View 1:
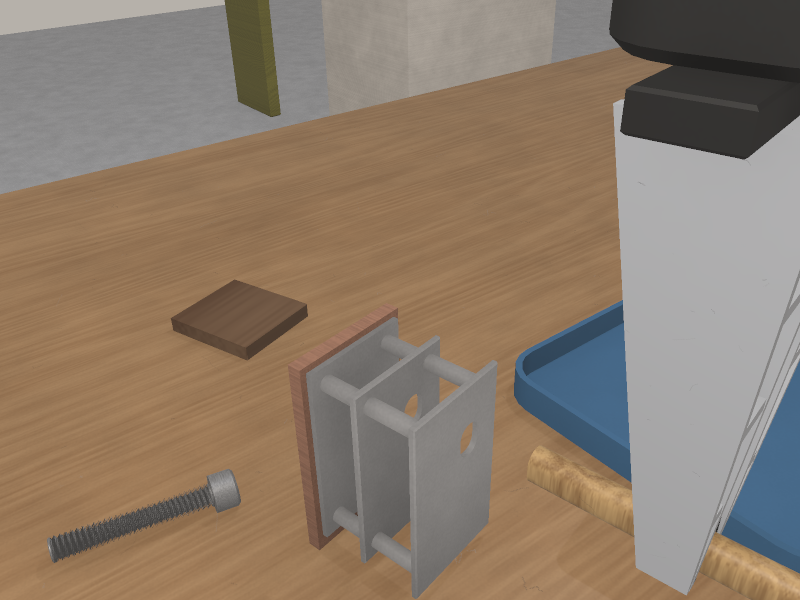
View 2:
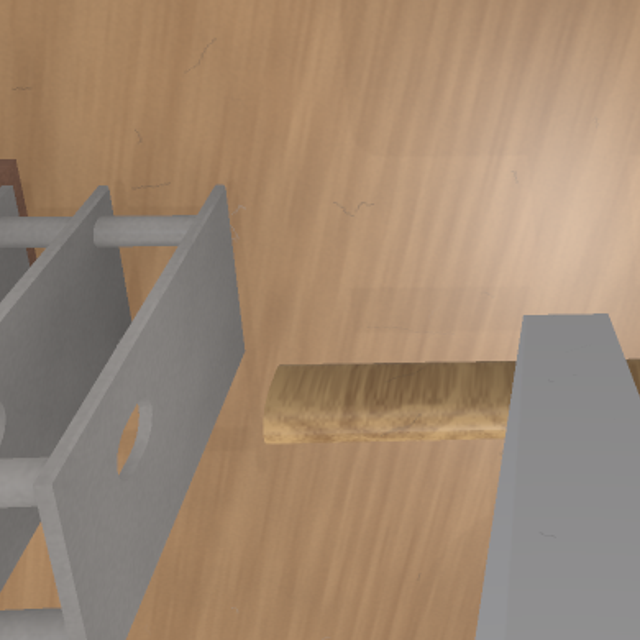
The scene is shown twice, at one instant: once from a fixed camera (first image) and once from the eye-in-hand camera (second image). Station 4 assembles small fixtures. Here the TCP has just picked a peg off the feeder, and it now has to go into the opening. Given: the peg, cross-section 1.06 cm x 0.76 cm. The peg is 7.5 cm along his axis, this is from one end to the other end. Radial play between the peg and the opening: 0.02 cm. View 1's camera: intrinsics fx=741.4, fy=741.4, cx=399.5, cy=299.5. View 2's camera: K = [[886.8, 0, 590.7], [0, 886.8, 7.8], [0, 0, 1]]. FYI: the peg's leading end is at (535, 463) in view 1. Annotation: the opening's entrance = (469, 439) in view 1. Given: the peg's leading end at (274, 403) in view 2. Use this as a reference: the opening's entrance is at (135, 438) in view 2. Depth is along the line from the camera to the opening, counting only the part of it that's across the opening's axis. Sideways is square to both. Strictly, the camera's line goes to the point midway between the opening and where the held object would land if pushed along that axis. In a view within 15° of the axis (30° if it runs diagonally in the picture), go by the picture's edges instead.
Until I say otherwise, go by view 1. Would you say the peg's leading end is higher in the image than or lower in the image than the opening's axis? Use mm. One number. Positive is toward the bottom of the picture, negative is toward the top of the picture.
-2.4
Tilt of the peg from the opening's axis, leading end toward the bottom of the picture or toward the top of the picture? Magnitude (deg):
0 deg
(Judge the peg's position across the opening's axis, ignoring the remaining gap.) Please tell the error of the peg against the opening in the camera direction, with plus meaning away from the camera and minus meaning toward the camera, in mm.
+3.6 mm
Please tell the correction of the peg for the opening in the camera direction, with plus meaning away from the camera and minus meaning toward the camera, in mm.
-3.6 mm
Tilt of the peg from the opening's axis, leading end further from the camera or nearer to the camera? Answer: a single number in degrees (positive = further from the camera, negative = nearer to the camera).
0
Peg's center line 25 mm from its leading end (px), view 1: (625, 509)
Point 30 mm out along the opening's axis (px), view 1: (569, 491)
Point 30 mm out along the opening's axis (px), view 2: (367, 431)
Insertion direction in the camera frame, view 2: [-1.00, -0.01, -0.08]
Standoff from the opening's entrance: 17.9 mm
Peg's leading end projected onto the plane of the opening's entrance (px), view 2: (134, 407)
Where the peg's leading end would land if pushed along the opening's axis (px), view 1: (477, 434)
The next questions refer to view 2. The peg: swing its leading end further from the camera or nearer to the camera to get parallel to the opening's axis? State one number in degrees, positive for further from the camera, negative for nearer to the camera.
0
